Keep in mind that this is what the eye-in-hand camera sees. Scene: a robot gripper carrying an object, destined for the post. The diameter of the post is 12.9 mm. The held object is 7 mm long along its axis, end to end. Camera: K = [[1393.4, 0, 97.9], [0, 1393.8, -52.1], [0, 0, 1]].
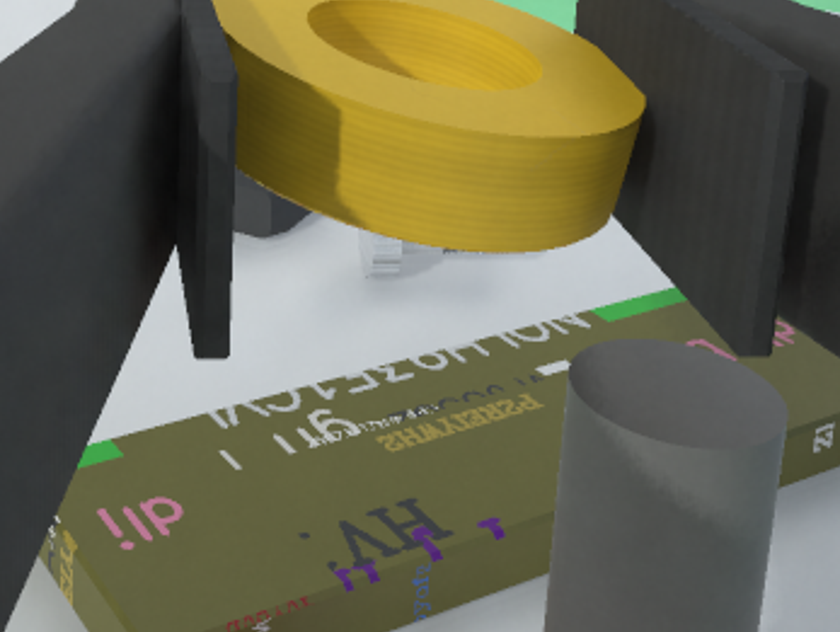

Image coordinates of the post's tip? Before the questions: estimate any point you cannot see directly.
(675, 390)
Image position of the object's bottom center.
(397, 145)
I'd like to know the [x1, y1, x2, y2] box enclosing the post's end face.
[568, 338, 787, 449]
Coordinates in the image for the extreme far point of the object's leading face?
(420, 79)
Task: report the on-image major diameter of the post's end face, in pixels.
224 px
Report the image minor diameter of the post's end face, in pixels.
100 px
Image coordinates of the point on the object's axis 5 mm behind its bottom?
(414, 76)
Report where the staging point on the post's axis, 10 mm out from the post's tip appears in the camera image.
(692, 243)
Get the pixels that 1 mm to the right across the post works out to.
17.3
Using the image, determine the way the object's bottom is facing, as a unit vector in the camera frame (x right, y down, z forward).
[-0.16, 0.94, 0.29]
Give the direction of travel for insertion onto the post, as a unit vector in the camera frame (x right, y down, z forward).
[-0.01, 0.97, 0.24]
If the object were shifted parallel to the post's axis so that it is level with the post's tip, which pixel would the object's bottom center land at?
(386, 330)
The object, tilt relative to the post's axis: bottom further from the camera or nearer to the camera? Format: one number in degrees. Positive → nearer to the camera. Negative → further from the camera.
-1
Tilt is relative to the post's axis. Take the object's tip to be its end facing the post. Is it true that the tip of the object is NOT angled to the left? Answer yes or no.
no
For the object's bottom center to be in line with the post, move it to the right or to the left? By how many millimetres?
right, 18.3 mm
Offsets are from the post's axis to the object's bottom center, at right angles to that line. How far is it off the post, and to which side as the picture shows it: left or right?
18.3 mm to the left
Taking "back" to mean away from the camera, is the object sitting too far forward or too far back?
too far back
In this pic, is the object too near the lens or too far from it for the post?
Too far
